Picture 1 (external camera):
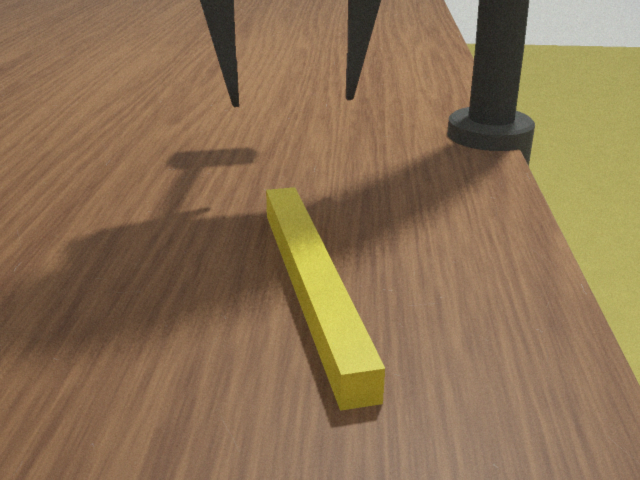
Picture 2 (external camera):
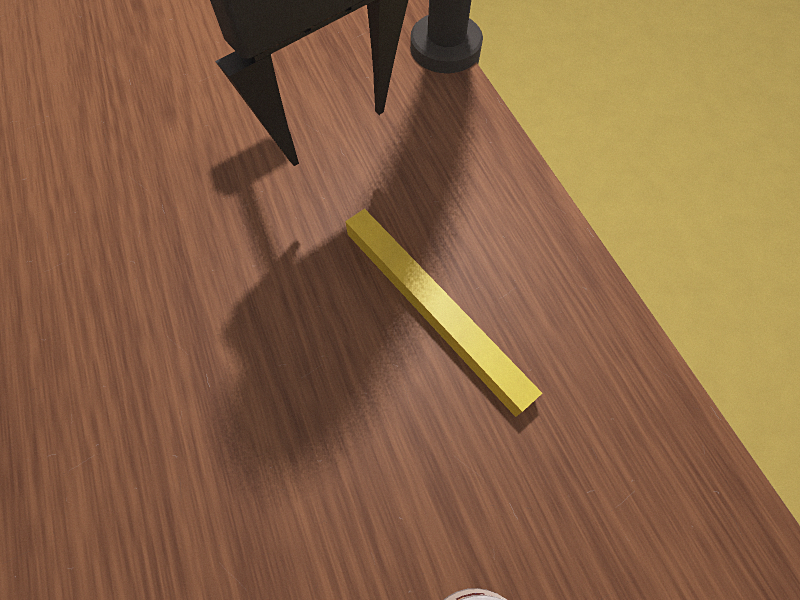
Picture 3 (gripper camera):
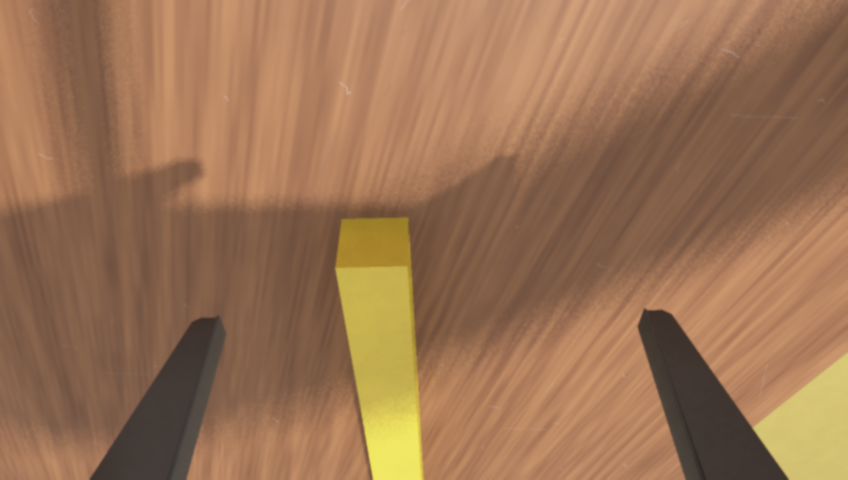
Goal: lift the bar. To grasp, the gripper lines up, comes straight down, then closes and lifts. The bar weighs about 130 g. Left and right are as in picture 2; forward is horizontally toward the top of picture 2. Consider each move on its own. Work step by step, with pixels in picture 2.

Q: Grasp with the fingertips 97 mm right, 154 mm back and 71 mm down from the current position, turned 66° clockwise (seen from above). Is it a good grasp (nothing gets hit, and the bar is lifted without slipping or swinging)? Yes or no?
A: Open fingertips: [399, 301] and [489, 343]
Their height above the table: 11 mm
Way in: a finger hits the bar at [491, 340].
Answer: No

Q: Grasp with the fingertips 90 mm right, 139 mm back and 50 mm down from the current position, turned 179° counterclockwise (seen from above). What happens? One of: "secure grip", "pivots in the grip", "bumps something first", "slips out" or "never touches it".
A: Open fingertips: [396, 327] and [475, 270]
Their height above the table: 32 mm
Way in: clear.
Between the pads: nothing. They close 8 mm short of it.
Answer: never touches it

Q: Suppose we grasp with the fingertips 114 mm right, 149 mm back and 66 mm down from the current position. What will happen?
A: Open fingertips: [424, 344] and [497, 286]
Their height above the table: 16 mm
Way in: clear.
The fingers overlap it by 9 mm from their tips.
Width at the pads: 24 mm
Once gripped, the pads press on it about 5° from head-on.
Weight: about 130 g
Center of mass: [434, 305], 23 mm horizontally from the middle of where it's gripped
The pads can hold that.
Answer: It's held firmly, and lifts cleanly.

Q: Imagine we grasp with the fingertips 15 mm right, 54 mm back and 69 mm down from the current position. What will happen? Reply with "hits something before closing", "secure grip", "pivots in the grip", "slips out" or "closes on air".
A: Open fingertips: [321, 252] and [393, 204]
Their height above the table: 13 mm
Way in: clear.
The fingers overlap it by 11 mm from their tips.
Width at the pads: 23 mm
Once gripped, the pads press on it head-on.
Weight: about 130 g
Center of mass: [434, 305], 113 mm horizontally from the middle of where it's gripped
The pads can hold that.
Answer: secure grip

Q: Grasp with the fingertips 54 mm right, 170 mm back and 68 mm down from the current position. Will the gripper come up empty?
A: Open fingertips: [357, 368] and [435, 308]
Their height above the table: 13 mm
Way in: a finger hits the bar at [434, 300].
Answer: Yes
